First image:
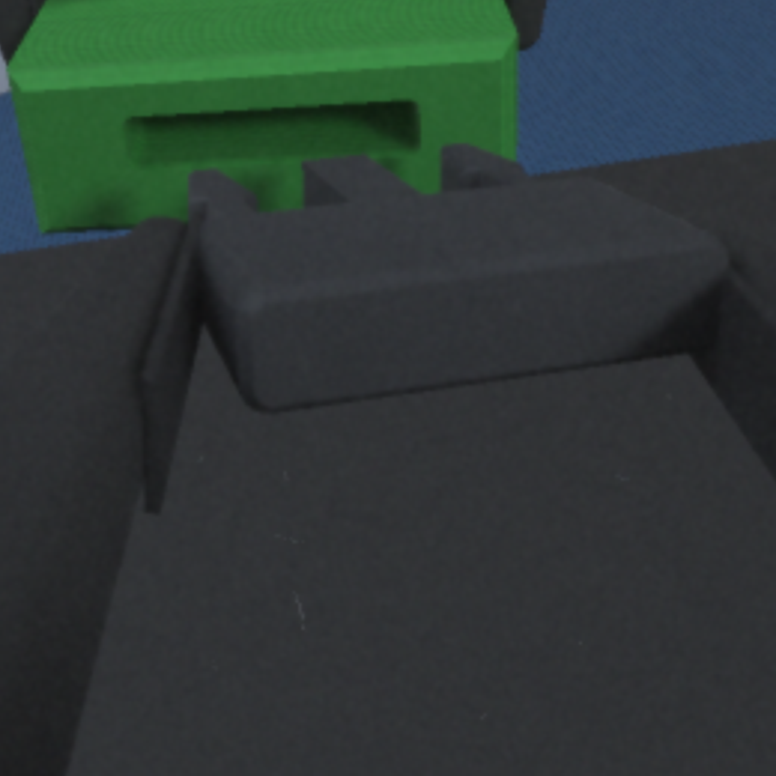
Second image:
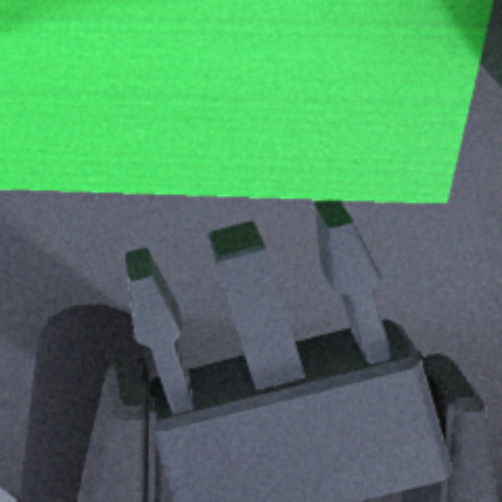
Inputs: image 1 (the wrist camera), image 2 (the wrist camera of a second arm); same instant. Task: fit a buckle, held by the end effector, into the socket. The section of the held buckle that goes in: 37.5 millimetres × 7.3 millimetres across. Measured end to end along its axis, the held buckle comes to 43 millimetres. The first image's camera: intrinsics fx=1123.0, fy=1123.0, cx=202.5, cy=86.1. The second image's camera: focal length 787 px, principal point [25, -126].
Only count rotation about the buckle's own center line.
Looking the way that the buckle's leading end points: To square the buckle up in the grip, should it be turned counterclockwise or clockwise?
clockwise
